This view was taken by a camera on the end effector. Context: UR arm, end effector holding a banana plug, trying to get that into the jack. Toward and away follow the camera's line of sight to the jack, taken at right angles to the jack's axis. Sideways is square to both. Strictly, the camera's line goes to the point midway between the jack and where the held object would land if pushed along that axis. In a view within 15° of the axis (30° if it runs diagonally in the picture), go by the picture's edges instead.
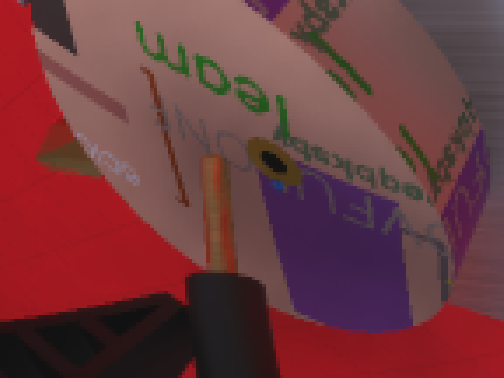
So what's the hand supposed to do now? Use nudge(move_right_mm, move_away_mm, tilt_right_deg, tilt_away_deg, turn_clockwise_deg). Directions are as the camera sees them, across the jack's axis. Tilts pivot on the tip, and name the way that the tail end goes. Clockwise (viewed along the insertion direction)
nudge(6.8, 5.9, -33, 1, 0)
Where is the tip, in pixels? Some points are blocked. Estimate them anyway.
(214, 157)
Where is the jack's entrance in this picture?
(274, 162)
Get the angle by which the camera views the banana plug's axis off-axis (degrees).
64°
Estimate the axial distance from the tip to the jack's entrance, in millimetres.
9.8 mm
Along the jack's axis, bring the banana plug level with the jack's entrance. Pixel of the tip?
(248, 114)
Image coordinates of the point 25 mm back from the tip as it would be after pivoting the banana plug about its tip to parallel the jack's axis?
(119, 286)
